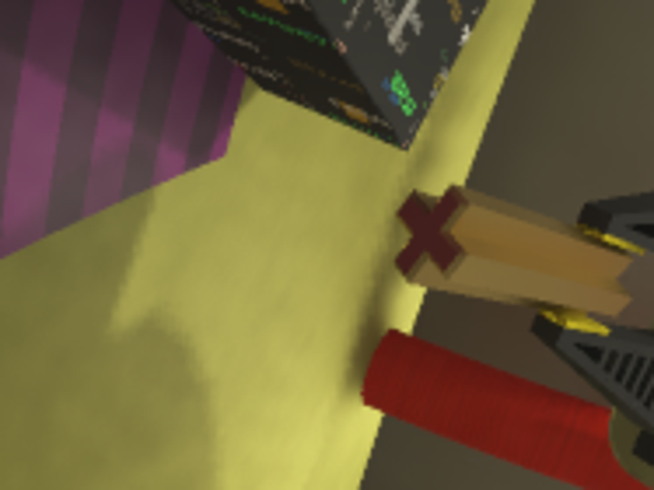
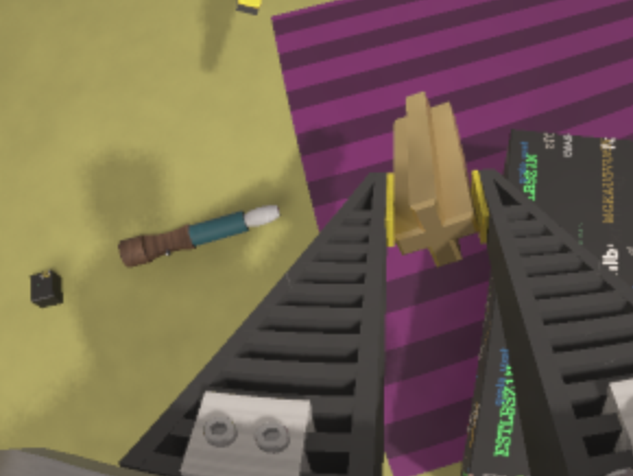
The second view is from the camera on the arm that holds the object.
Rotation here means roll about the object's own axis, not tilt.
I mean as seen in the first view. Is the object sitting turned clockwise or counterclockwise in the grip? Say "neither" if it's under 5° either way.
clockwise
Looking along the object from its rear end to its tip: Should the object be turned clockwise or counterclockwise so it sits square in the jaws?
clockwise
